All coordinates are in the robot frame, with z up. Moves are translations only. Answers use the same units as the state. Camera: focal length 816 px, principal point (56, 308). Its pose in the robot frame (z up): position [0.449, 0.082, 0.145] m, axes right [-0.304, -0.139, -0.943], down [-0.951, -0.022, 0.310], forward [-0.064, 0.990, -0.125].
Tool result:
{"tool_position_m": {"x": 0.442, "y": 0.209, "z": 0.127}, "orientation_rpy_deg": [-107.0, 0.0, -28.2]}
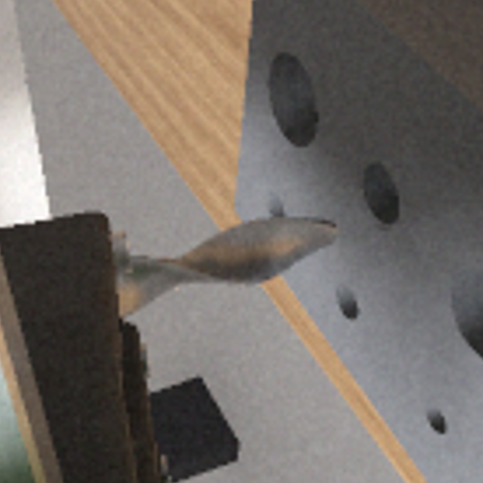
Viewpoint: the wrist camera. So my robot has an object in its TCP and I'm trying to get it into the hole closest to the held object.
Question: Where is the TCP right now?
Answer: {"x": 0.442, "y": 0.209, "z": 0.127}
